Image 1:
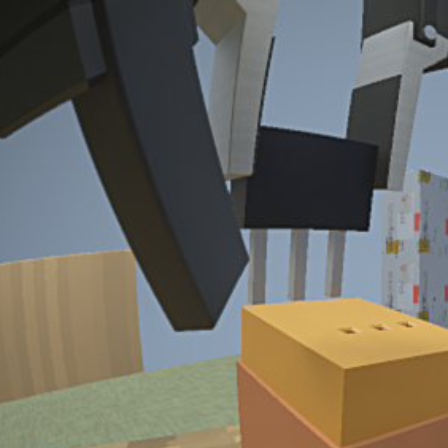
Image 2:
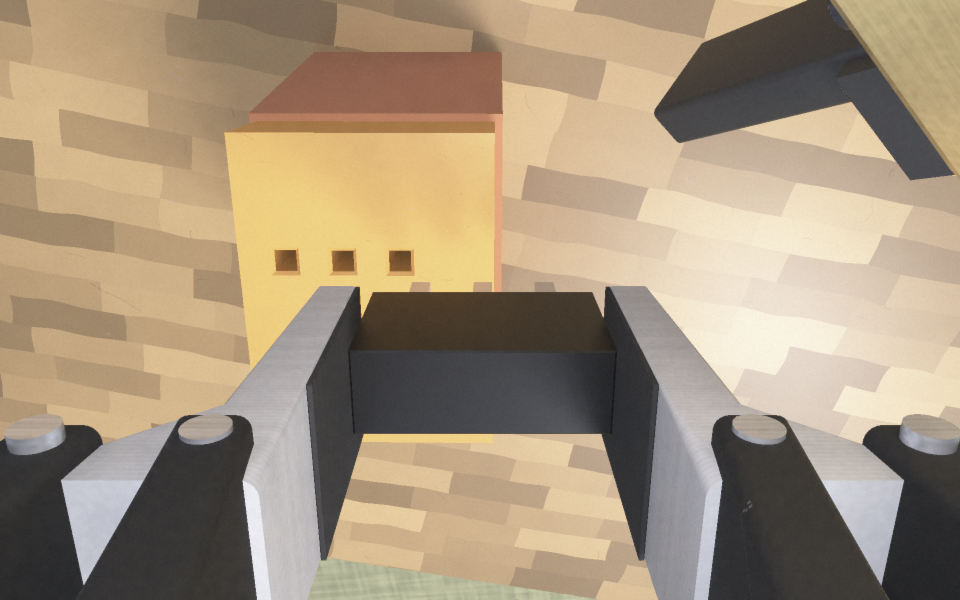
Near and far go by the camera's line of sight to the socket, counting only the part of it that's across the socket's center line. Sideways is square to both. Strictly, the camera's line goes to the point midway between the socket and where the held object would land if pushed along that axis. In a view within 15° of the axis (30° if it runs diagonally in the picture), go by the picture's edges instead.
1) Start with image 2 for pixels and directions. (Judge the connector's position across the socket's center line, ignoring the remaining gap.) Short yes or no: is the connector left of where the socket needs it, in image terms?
No

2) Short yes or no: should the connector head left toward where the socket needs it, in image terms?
Yes

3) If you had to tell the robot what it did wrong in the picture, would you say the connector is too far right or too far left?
I'd say it's too far right.
